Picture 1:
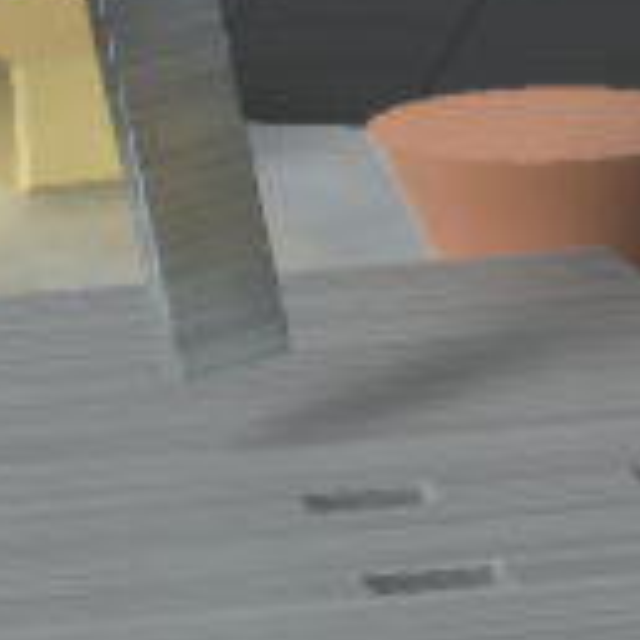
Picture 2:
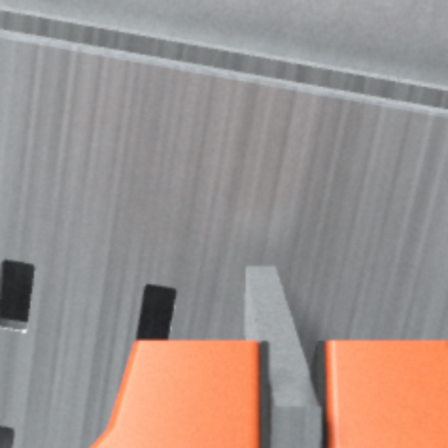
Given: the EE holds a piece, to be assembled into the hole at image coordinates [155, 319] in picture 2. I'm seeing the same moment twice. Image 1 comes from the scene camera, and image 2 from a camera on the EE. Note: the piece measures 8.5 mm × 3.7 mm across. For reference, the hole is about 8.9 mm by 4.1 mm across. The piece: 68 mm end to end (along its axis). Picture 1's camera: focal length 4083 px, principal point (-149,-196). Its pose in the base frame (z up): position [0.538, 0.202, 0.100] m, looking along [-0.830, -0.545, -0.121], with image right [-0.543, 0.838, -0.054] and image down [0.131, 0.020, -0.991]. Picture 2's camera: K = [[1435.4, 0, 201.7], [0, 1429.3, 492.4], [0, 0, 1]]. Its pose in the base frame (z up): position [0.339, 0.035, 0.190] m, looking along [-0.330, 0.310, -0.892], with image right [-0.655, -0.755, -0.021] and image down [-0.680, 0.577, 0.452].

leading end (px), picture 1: (228,363)
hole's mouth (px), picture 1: (371,497)
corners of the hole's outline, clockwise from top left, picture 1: (299,494), (428,483), (443,500), (313,511)
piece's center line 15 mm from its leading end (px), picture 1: (184,156)
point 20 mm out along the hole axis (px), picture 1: (359,203)
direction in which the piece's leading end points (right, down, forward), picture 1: [0.21, 0.97, 0.14]
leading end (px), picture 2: (260,301)
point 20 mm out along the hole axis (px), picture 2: (147,380)
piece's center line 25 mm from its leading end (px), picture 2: (269,343)
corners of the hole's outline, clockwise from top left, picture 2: (145,284), (177,289), (166,355), (134,349)
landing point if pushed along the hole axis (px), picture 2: (259,283)
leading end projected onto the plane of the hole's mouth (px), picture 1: (232,457)
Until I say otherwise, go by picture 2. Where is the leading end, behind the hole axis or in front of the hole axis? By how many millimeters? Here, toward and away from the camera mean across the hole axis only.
5 mm in front
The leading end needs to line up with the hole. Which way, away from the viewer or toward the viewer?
away
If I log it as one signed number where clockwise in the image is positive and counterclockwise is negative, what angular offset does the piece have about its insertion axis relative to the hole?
-10°
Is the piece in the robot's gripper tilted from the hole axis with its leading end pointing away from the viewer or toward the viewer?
away
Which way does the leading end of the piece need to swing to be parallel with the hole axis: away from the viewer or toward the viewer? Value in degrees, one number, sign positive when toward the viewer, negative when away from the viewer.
9
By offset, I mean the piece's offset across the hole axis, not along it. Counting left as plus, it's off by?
-13 mm
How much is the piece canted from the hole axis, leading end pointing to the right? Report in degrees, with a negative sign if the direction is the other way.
-1
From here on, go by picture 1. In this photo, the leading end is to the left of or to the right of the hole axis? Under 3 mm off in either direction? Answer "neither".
left
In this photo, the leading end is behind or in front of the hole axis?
behind
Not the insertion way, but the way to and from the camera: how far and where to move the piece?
10 mm closer to the camera
